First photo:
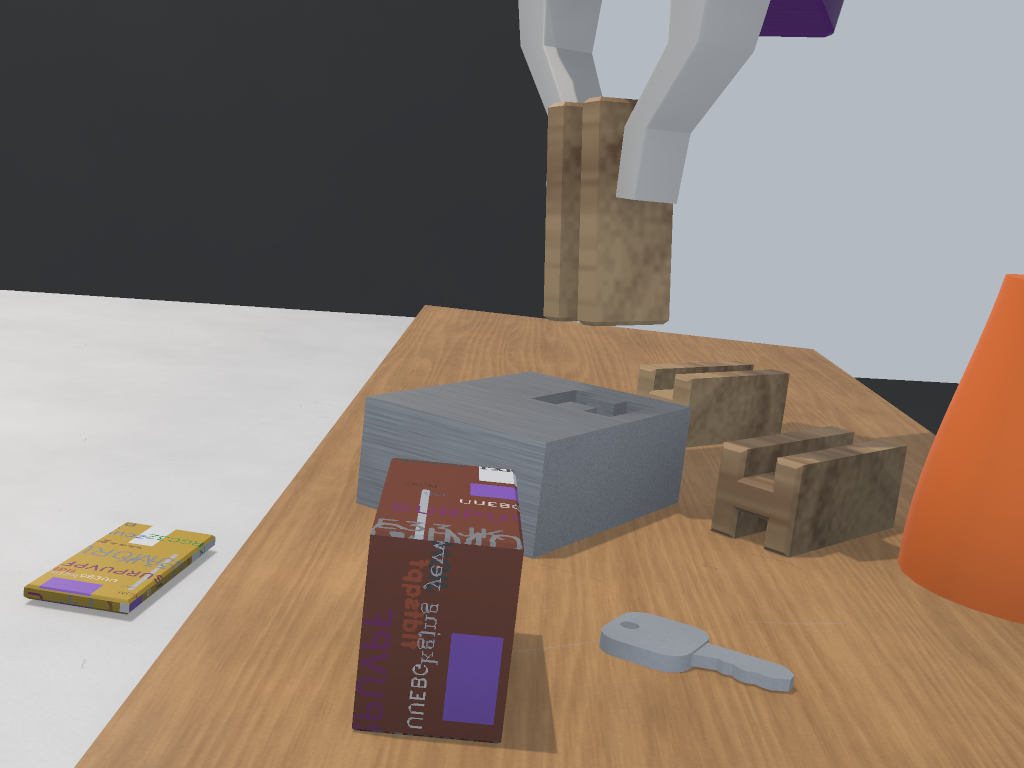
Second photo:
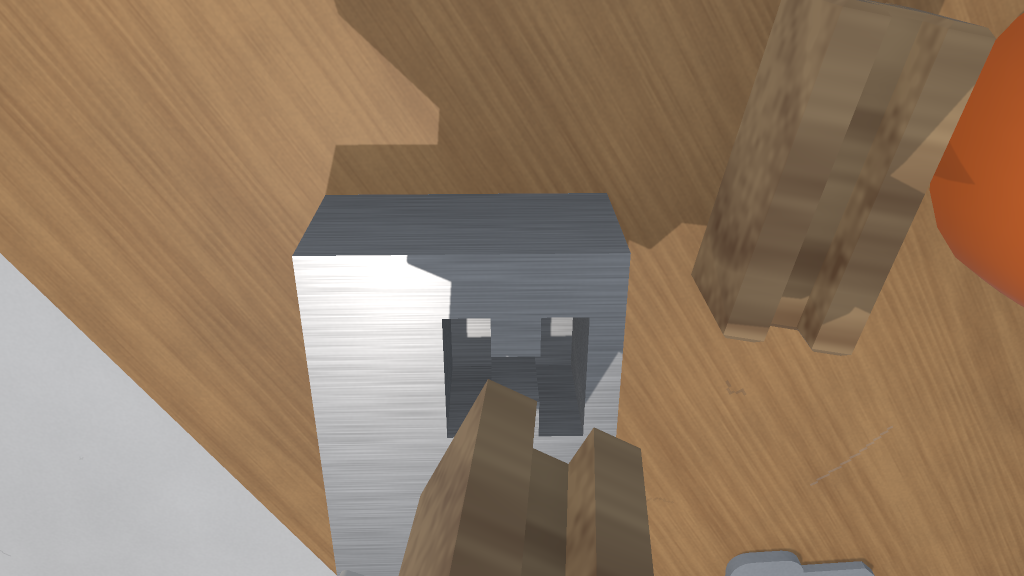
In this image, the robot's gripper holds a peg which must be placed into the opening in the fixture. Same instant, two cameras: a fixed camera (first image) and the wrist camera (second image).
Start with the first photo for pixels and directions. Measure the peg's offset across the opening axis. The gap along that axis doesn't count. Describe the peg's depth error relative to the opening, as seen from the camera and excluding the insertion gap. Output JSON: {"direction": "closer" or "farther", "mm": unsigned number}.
{"direction": "closer", "mm": 1}

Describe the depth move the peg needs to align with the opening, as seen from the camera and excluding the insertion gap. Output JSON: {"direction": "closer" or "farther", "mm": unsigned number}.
{"direction": "farther", "mm": 1}

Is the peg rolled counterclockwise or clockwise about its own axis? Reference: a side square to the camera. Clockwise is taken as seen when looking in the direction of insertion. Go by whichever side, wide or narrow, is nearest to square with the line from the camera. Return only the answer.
counterclockwise

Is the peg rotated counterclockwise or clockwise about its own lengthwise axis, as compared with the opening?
clockwise

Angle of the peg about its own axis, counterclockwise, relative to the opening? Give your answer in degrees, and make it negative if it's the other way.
-26

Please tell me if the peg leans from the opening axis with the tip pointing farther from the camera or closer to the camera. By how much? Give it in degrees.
closer, 3°

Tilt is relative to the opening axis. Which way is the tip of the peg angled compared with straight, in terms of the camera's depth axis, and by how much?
Toward the camera, 3°

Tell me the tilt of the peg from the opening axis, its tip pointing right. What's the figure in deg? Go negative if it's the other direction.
+6
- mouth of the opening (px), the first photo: (592, 402)
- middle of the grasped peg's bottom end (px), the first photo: (605, 322)
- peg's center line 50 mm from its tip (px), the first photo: (610, 141)
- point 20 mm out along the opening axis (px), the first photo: (601, 333)
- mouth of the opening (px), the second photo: (515, 379)
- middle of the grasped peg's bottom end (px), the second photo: (527, 467)
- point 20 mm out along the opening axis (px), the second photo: (519, 450)
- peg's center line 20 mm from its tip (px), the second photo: (517, 567)
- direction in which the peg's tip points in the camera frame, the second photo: [0.08, -0.45, 0.89]
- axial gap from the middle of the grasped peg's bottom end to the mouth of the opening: 23 mm
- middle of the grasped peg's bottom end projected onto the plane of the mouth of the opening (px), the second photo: (521, 382)
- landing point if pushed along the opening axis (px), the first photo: (595, 403)

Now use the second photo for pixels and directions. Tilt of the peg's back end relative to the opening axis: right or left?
left
